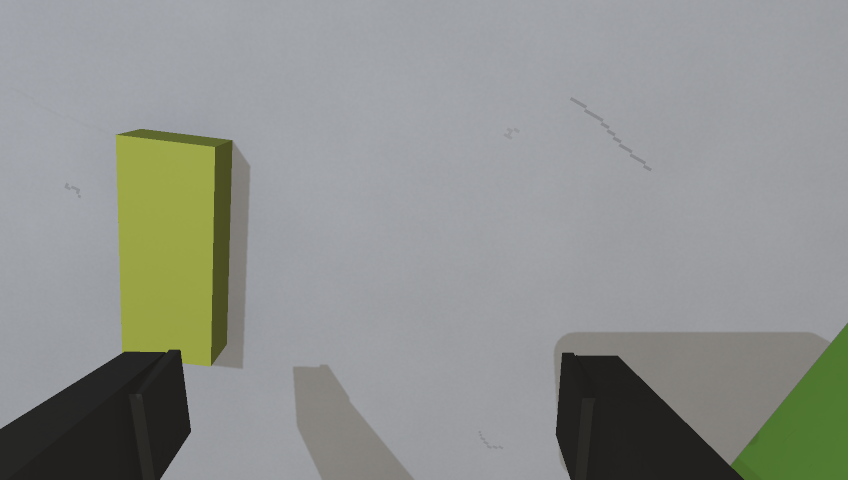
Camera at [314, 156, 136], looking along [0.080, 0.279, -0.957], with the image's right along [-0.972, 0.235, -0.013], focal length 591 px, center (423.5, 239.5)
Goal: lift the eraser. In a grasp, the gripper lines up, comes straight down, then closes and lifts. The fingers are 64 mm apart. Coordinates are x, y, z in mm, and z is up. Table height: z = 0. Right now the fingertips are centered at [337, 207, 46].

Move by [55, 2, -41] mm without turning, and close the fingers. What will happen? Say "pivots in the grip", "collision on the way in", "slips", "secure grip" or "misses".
secure grip

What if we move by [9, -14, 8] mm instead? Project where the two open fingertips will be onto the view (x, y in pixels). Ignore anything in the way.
[77, 353] and [493, 356]

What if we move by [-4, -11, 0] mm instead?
[186, 331] and [569, 334]
